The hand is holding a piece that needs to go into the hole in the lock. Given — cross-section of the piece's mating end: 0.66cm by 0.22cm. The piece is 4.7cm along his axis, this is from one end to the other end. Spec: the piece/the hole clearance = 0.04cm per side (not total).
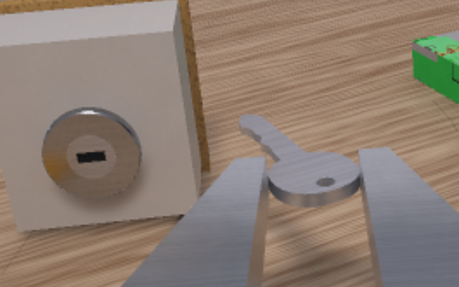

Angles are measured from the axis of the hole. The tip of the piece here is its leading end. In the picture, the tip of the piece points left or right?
left
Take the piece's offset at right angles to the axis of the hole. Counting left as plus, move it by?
36 mm
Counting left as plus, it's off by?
-36 mm
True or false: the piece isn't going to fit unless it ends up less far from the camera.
False
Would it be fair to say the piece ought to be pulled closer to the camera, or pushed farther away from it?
pushed
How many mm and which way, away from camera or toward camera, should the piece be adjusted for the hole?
23 mm away from the camera.
